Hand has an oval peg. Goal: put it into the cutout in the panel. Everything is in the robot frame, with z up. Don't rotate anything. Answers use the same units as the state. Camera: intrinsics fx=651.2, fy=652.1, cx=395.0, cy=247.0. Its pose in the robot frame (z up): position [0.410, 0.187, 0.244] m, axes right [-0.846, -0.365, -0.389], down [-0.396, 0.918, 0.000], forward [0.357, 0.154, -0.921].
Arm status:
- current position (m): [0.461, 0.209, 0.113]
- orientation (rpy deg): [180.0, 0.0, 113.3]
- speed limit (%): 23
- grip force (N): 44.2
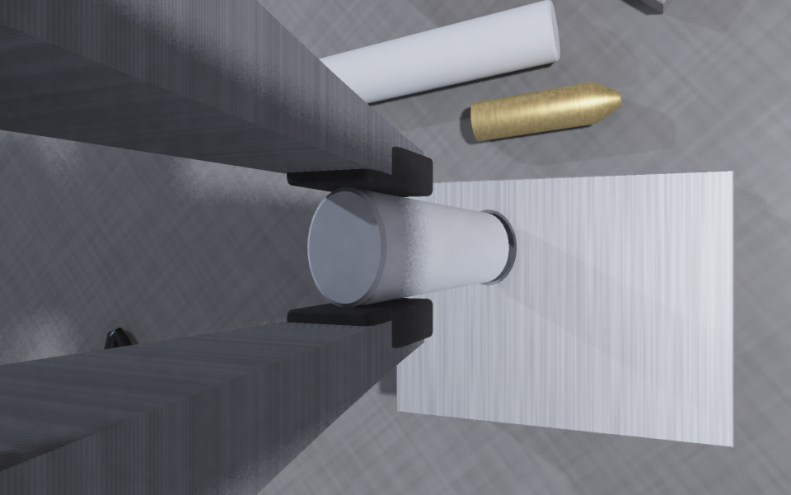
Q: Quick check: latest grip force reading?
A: 44.2 N
